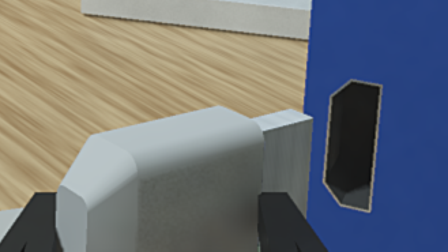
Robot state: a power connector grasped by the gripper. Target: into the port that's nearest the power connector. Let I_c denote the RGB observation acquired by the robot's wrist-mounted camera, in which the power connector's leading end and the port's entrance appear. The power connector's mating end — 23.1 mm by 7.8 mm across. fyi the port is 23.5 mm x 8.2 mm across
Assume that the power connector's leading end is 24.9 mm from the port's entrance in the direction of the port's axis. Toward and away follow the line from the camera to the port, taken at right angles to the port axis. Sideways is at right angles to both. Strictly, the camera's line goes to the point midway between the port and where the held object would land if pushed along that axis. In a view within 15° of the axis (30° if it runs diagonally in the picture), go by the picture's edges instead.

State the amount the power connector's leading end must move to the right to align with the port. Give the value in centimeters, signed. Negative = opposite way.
+0.57

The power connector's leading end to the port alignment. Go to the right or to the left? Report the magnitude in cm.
right, 0.57 cm

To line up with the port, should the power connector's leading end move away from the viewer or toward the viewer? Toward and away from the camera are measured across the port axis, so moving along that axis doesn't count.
away

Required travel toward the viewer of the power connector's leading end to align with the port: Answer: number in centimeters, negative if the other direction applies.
-0.17

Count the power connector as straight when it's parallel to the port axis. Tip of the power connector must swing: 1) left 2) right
1

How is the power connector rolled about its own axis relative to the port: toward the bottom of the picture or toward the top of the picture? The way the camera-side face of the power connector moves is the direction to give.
up

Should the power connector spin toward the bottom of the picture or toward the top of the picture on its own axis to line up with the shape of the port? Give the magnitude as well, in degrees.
down, 3 degrees

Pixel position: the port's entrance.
[351, 144]

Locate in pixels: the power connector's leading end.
[290, 181]

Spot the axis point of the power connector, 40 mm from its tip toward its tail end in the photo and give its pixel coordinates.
[76, 248]

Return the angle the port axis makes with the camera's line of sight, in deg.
27 degrees

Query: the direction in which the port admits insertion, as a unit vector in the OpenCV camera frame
[0.37, -0.17, 0.91]

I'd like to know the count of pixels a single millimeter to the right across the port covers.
5.9

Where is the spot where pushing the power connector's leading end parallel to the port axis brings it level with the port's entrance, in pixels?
[326, 120]

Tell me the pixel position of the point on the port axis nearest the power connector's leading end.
[319, 209]
